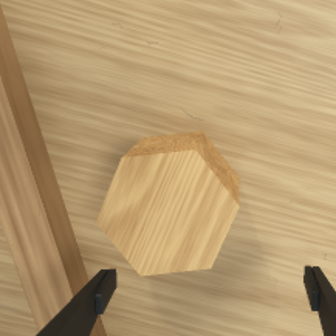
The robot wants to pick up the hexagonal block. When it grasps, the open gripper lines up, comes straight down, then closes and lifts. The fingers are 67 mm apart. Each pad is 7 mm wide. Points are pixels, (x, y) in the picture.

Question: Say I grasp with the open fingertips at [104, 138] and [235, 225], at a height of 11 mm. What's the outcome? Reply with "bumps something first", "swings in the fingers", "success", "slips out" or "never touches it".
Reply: success
